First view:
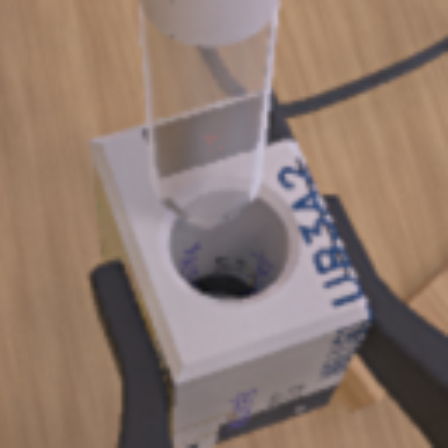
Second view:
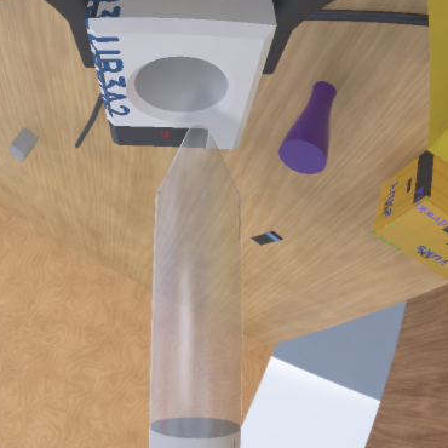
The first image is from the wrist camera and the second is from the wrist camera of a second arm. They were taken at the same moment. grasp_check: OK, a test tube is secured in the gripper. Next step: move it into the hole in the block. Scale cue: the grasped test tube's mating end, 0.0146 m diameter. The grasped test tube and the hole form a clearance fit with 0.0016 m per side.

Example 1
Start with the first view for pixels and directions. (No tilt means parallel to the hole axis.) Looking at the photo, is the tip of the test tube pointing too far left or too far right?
It's pointing too far right.

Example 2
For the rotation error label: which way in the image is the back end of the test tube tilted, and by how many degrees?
Left, 1.8°

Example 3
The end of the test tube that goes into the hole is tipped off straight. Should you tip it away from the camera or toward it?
away

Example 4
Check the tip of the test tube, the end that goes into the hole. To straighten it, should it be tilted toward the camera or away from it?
Away from it
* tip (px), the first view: x=205, y=217
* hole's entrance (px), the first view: x=229, y=239
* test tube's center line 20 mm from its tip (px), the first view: x=206, y=144
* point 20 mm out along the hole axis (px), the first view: x=238, y=179
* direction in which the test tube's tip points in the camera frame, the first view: [-0.02, 0.49, 0.87]
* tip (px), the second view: x=198, y=129
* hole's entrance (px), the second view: x=180, y=92
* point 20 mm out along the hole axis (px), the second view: x=177, y=191
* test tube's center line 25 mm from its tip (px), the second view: x=197, y=266
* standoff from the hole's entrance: 7 mm
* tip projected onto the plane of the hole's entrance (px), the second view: x=198, y=98
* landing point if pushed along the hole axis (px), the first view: x=203, y=237

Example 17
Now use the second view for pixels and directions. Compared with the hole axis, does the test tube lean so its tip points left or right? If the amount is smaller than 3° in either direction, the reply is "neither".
neither
